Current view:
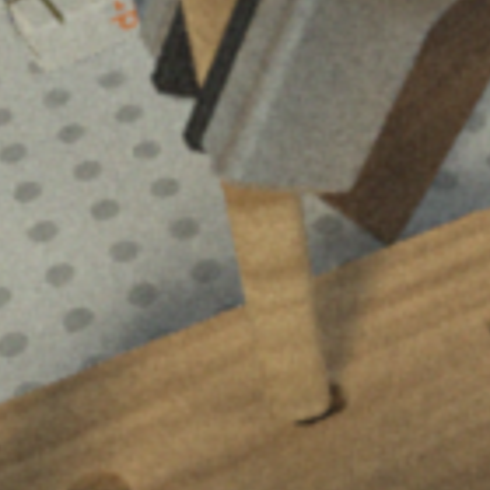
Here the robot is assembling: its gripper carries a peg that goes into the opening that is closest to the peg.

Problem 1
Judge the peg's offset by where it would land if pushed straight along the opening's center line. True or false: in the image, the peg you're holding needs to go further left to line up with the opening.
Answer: False
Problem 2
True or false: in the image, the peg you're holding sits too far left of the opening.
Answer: True
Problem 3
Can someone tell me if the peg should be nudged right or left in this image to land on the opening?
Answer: It should be nudged right.
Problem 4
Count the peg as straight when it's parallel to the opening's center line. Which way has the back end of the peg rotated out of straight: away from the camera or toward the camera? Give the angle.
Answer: Toward the camera, 5°
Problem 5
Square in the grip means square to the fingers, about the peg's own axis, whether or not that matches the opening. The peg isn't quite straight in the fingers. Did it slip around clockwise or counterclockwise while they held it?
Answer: It slipped around clockwise, 12 degrees.
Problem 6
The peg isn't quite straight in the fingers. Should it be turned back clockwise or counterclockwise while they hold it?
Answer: It should be turned back counterclockwise, 12 degrees.
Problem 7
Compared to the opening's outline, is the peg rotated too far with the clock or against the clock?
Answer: with
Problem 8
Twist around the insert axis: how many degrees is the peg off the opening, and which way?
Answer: 12°, clockwise
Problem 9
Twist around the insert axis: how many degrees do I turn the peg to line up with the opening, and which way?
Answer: 12°, counterclockwise
